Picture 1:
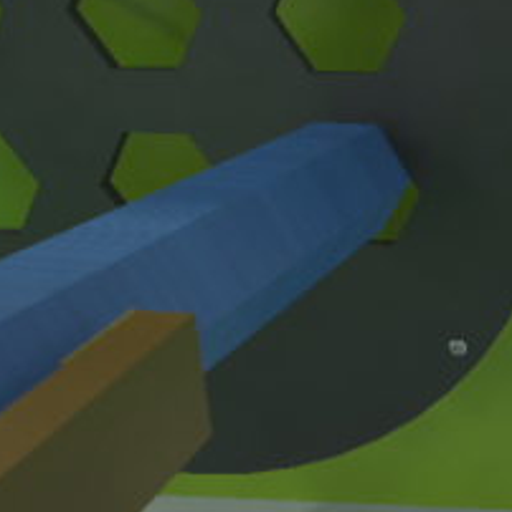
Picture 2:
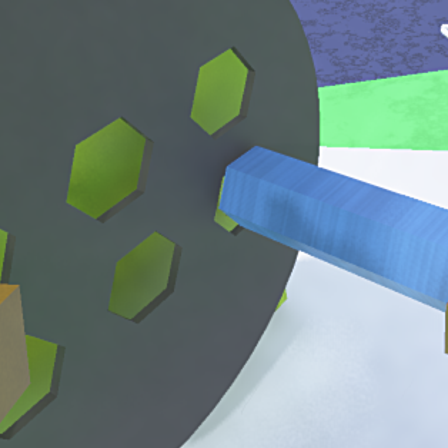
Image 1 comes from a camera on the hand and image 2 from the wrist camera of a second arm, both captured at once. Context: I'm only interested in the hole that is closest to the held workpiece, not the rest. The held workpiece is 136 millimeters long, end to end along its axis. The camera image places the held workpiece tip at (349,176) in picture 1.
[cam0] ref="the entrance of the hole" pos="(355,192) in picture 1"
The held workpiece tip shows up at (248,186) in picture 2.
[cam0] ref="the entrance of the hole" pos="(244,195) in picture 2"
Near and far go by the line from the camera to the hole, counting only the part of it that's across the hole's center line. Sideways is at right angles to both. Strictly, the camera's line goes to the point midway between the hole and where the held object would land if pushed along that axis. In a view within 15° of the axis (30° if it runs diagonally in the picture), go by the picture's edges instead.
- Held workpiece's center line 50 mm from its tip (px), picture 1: (246,238)
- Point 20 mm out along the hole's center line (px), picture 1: (323,219)
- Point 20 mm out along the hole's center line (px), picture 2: (281,210)
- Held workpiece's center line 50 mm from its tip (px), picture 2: (344,222)
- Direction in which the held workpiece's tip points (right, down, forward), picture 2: [-0.80, -0.23, 0.55]
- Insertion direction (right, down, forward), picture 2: [-0.83, -0.27, 0.49]
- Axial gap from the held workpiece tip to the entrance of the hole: 3.2 mm
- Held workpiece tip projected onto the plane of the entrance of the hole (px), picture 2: (242,183)
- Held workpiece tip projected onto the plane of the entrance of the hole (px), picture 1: (353,172)

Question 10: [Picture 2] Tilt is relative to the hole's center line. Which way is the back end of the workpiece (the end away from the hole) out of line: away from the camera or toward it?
Toward it

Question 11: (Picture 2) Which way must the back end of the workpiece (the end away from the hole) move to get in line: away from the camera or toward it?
Away from the camera

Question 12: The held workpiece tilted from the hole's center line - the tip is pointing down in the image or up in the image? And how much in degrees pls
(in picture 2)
Down, 1.1 deg

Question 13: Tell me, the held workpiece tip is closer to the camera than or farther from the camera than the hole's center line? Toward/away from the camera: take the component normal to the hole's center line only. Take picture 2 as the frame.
Closer

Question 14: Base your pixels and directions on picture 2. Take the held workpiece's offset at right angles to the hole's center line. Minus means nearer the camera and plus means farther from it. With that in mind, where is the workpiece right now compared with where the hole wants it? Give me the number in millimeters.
-4.3 mm
